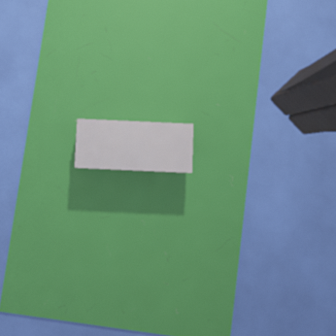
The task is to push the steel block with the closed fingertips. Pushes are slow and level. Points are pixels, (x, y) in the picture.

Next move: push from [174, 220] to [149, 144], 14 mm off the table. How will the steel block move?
It slides, and turns counterclockwise by about 30° (seen from above).
